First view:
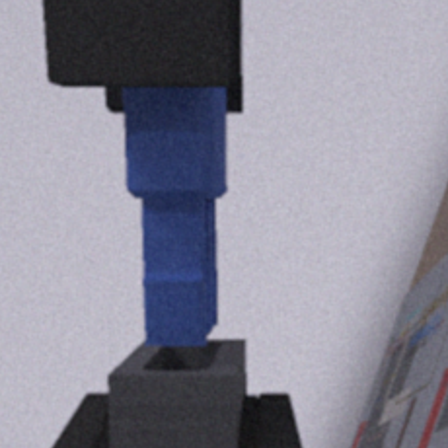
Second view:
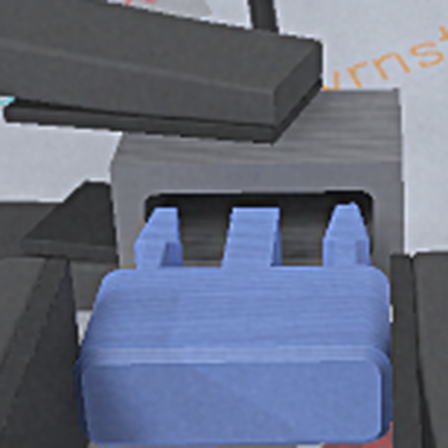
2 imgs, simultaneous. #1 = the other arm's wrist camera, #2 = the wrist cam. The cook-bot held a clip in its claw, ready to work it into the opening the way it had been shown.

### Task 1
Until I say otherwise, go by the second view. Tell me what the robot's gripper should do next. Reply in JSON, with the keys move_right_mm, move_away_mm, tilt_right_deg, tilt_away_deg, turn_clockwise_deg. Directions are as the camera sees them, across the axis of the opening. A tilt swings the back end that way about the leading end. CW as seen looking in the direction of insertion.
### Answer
{"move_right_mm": 0.0, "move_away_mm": 0.0, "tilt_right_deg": 0, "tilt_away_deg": 0, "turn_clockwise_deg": 0}

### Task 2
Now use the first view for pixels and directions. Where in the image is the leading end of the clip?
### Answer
(184, 334)

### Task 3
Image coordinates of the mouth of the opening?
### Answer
(184, 355)

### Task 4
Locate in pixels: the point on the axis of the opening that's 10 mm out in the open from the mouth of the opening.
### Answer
(183, 278)

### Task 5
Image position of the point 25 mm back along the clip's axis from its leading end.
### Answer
(180, 137)

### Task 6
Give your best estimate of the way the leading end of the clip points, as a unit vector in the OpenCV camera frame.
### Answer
[0.00, 0.98, 0.22]

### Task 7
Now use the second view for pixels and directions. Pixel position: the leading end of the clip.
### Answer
(258, 236)

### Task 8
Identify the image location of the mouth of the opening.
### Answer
(259, 226)

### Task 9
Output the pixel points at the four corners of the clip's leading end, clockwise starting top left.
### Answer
(154, 207), (358, 204), (359, 265), (159, 268)

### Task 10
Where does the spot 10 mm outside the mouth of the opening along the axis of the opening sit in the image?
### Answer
(253, 265)

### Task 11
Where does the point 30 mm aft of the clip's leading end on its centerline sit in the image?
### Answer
(237, 371)

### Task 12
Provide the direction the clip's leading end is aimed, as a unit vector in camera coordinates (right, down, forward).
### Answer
[0.01, -0.48, 0.88]

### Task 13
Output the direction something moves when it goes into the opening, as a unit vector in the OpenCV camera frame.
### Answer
[0.01, -0.48, 0.88]

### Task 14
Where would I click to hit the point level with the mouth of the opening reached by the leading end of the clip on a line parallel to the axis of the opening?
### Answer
(259, 226)

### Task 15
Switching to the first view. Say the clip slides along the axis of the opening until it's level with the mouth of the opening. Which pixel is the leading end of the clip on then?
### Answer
(184, 355)
